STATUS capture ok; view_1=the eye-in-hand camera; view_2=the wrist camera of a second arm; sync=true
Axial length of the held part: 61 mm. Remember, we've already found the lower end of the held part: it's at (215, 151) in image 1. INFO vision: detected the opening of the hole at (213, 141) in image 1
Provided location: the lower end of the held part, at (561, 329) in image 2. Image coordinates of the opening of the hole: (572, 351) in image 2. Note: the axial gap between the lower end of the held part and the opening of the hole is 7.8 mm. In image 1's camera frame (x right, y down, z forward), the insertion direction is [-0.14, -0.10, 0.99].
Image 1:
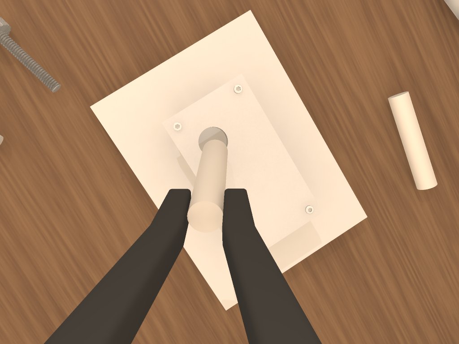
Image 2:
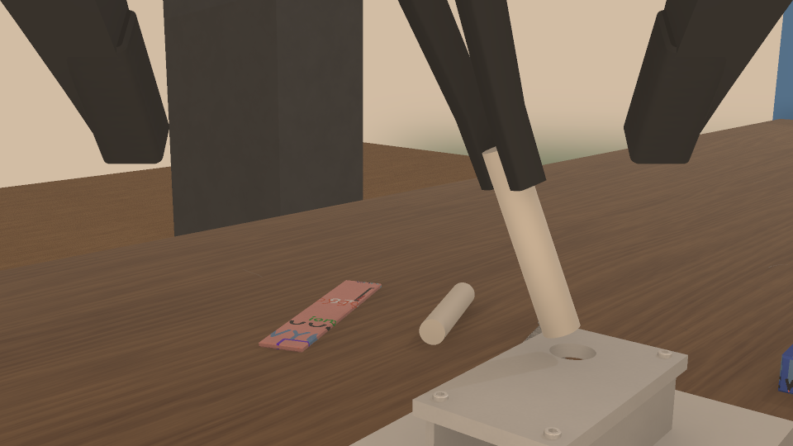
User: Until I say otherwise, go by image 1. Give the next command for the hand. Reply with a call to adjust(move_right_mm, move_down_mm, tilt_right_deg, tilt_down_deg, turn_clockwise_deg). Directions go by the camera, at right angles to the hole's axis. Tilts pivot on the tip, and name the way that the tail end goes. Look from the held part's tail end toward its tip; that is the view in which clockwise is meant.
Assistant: adjust(-0.1, -4.5, 9, -18, 0)
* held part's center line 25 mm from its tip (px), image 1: (212, 172)
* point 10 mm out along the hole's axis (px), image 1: (215, 142)
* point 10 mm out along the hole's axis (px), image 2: (574, 321)
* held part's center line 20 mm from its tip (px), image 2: (542, 271)
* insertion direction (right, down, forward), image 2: [-0.01, 0.98, 0.22]
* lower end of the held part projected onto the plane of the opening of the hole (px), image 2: (560, 353)
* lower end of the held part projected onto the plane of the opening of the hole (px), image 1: (213, 150)
